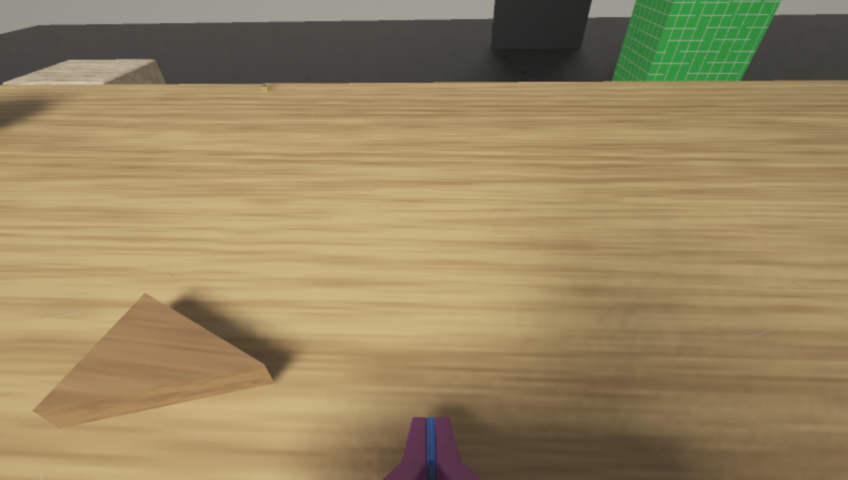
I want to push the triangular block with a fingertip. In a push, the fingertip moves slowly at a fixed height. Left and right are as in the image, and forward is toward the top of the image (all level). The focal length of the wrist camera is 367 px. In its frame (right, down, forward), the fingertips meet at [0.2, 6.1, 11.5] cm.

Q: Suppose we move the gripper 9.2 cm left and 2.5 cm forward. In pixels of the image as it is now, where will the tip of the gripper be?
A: [180, 364]

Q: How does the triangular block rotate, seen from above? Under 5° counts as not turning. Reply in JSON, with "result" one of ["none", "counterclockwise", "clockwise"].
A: {"result": "counterclockwise"}

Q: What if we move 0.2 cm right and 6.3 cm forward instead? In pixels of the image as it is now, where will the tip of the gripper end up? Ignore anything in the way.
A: [433, 284]

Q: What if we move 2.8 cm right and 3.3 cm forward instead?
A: [501, 341]

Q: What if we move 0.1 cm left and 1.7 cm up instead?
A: [427, 408]
